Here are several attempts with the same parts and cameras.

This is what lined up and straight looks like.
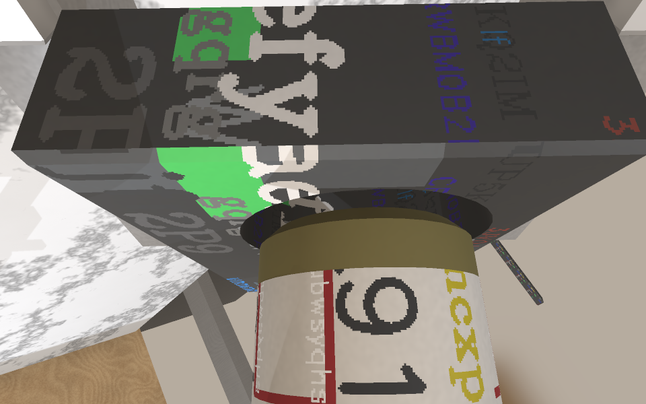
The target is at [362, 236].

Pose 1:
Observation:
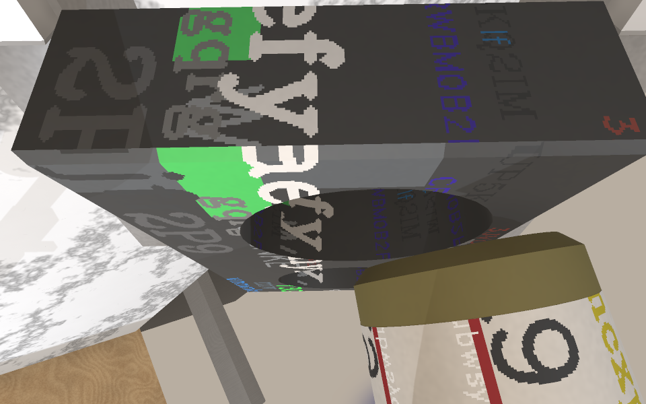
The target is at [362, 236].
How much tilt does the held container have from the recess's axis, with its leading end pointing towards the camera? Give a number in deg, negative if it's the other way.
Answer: 8
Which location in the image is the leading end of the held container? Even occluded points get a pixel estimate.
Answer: [453, 253]
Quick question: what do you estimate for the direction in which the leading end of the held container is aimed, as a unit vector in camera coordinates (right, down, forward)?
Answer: [-0.17, -0.95, 0.27]

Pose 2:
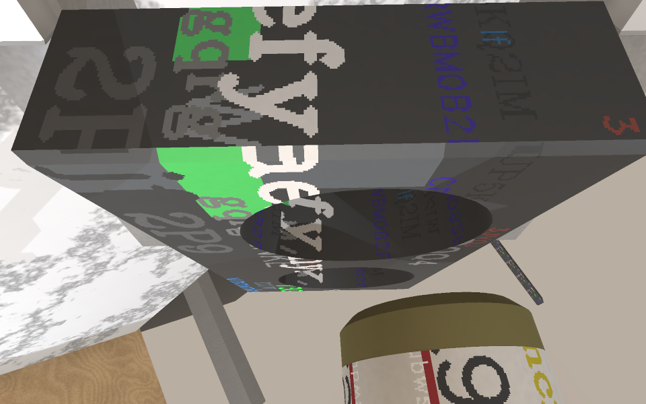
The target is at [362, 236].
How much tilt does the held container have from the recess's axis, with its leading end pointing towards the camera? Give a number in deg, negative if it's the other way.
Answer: -10
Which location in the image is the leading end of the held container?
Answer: [427, 316]
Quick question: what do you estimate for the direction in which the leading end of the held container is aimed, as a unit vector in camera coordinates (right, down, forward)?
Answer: [-0.05, -0.85, 0.53]

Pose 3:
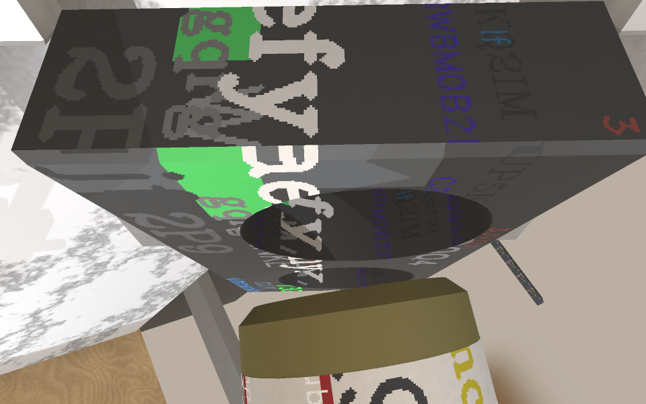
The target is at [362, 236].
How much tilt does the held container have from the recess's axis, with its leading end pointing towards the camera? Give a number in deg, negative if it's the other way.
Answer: 4
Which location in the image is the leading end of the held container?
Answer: [349, 293]
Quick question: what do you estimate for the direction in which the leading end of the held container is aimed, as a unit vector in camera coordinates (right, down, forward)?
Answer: [-0.15, -0.94, 0.30]

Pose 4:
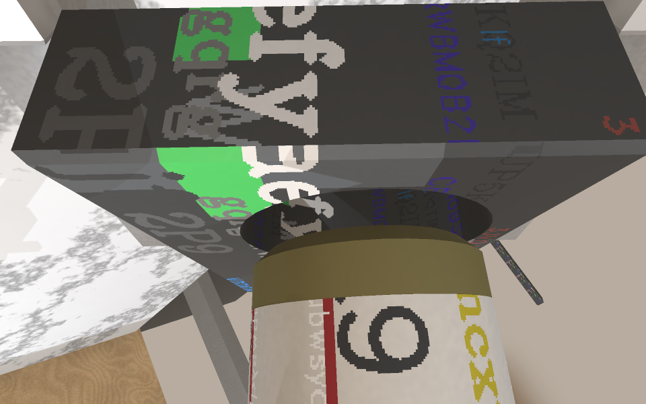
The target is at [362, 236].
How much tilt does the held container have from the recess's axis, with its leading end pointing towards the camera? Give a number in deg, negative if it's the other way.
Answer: 0
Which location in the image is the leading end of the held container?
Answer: [363, 253]
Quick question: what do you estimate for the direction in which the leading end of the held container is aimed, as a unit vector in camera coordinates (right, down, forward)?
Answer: [-0.04, -0.93, 0.37]

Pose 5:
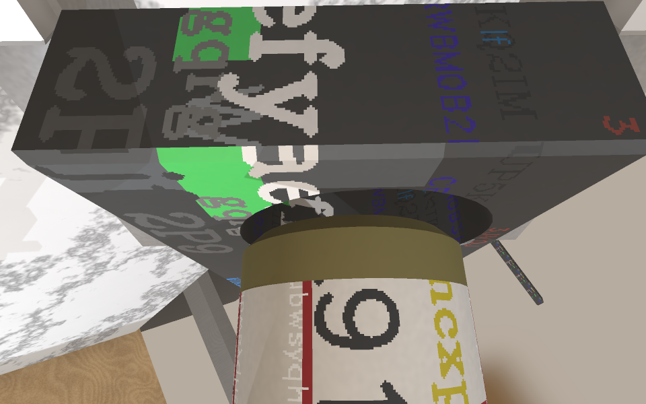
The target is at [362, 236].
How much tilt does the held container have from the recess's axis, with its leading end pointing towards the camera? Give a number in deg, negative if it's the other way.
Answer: 0
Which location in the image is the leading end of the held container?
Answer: [348, 244]
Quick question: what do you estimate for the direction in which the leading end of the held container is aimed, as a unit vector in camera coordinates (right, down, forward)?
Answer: [-0.02, -0.93, 0.36]

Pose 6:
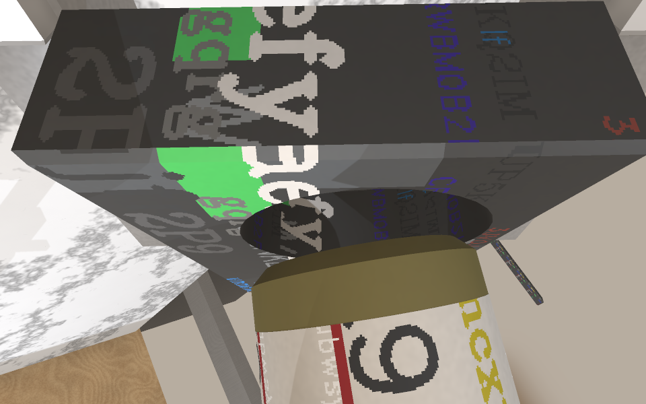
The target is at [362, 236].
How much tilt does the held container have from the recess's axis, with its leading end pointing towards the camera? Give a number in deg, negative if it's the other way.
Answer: 6
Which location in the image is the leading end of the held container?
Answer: [358, 257]
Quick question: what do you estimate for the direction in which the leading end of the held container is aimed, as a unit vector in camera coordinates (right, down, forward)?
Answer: [-0.16, -0.95, 0.27]

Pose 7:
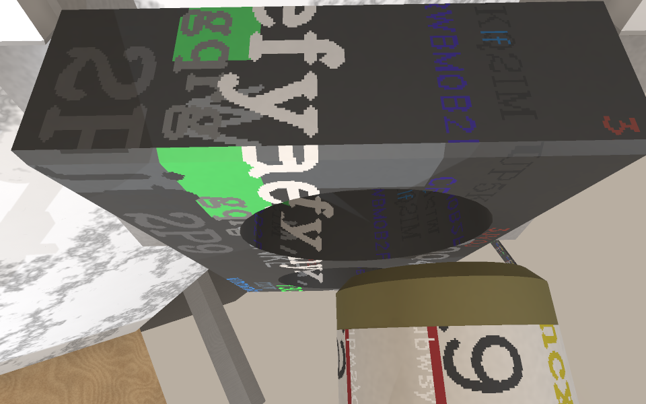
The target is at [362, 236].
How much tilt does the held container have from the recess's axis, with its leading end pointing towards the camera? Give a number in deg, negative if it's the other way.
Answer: 0
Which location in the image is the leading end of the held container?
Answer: [431, 278]
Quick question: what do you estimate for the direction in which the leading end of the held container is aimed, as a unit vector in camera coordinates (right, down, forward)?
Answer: [-0.02, -0.93, 0.36]
